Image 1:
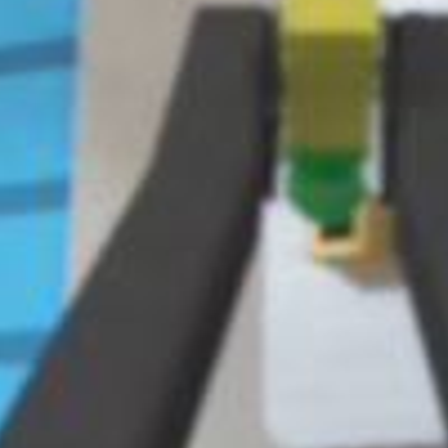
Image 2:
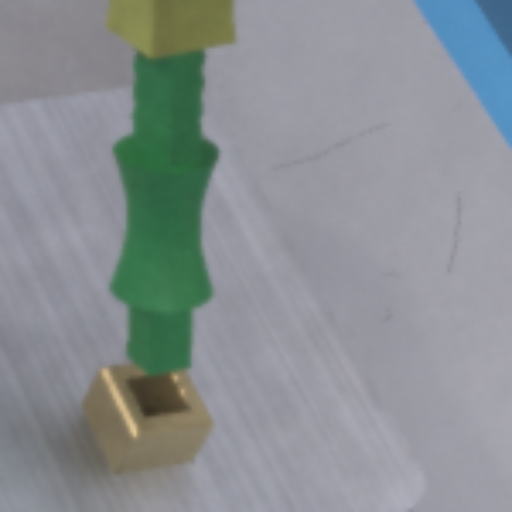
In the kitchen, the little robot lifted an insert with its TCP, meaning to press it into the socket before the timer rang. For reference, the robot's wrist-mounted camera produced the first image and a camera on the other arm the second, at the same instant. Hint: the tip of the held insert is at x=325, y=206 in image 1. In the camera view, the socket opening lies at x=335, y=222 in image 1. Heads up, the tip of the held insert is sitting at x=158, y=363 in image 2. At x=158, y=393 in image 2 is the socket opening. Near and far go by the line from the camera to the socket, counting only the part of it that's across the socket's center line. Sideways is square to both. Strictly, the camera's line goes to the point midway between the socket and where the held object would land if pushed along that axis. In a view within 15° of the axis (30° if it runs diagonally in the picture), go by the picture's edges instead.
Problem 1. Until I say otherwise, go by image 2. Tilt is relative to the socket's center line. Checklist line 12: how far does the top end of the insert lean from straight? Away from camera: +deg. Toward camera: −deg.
18°

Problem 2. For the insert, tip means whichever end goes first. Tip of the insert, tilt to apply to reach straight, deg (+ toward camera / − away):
-18°

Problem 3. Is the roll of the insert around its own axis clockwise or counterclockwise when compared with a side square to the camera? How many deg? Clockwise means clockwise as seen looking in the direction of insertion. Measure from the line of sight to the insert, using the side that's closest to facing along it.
28° counterclockwise

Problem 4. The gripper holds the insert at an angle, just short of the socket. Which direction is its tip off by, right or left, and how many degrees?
Right, 22 degrees

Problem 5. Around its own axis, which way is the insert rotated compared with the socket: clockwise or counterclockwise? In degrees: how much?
1° clockwise

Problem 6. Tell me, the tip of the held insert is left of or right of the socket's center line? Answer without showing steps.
left

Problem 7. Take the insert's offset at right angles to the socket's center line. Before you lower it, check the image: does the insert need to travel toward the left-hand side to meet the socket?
No
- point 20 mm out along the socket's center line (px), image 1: x=258, y=188
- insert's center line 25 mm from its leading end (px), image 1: x=326, y=140
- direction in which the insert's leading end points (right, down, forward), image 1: [0.00, 0.40, 0.91]
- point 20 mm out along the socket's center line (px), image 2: x=224, y=271
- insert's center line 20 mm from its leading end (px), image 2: x=164, y=179
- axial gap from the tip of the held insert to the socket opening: 0.004 m
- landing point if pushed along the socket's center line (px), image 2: x=144, y=388
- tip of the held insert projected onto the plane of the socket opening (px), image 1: x=340, y=214
